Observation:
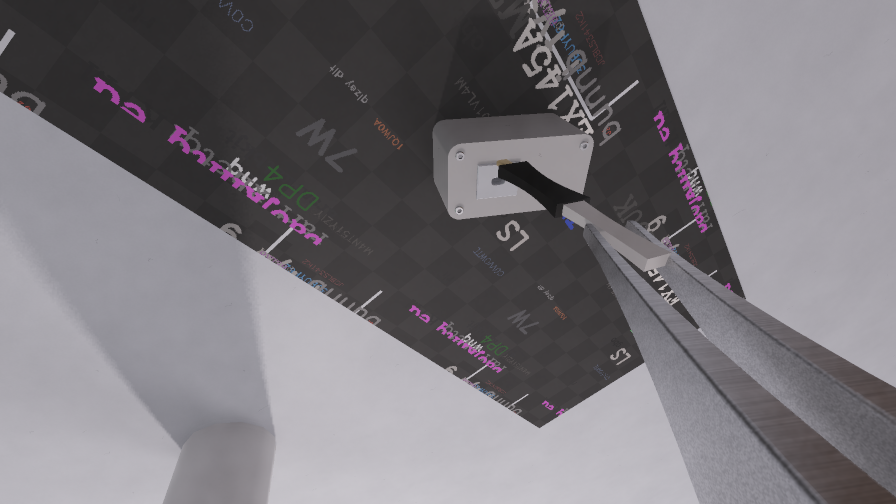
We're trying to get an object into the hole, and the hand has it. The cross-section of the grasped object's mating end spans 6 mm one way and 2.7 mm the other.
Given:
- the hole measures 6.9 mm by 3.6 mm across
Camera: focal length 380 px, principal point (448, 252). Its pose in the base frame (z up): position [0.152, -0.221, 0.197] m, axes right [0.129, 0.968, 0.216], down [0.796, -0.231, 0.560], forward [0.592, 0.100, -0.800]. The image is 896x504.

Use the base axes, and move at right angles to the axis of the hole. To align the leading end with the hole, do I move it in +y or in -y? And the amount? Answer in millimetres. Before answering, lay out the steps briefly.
Move right ≈ 1.8 mm, along [0.13, 0.99, 0.00]
Move down in the image ≈ 12.3 mm, along [0.99, -0.13, 0.00]
y: 1.8 × 0.99 + 12.3 × -0.13 = 0.2 mm
Answer: +y, 0.2 mm
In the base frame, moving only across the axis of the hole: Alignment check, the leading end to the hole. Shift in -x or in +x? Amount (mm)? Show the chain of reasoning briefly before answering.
Move right ≈ 1.8 mm, along [0.13, 0.99, 0.00]
Move down in the image ≈ 12.3 mm, along [0.99, -0.13, 0.00]
x: 1.8 × 0.13 + 12.3 × 0.99 = 12.4 mm
Answer: +x, 12.4 mm
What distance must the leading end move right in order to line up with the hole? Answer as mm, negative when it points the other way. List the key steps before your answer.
Leading end at (502, 162), hole at (498, 181)
Gap along the axis ≈ 7.3 mm
Pushed straight in, it lands at (496, 156)
Its miss has a component of 3.6 px left
Scale that way ≈ 2.05 px/mm
Offset = 3.6 / 2.05 = 1.8 mm
Answer: 1.8
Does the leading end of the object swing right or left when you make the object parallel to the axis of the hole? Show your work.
Leading end at (502, 162)
50 mm back along its center line: (572, 207)
If it were straight, that would be at (551, 217)
The difference has a component of 21.0 px right
At about 2.76 px/mm, that's 21.0 / 2.76 = 7.6 mm
Its back end leans asin(7.6 / 50) = 9° that way, so its leading end points left
Answer: right
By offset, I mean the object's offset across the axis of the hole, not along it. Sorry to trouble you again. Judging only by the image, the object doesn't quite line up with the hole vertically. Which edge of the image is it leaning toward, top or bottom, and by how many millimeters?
Top, 12.3 mm
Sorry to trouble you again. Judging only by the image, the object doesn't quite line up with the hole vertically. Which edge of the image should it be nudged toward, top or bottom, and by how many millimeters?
Bottom, 12.3 mm
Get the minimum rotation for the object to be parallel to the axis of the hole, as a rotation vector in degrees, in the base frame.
[9, 2, 0]
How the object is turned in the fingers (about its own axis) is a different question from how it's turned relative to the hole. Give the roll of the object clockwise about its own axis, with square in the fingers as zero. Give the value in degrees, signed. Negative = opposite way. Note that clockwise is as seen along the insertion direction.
-1
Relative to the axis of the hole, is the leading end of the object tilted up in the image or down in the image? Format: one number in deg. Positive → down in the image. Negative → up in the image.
3
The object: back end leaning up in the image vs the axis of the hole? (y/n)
yes
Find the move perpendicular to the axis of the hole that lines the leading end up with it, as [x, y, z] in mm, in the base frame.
[12.5, 0.1, 0.0]
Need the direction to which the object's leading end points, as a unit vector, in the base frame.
[0.03, -0.16, -0.99]
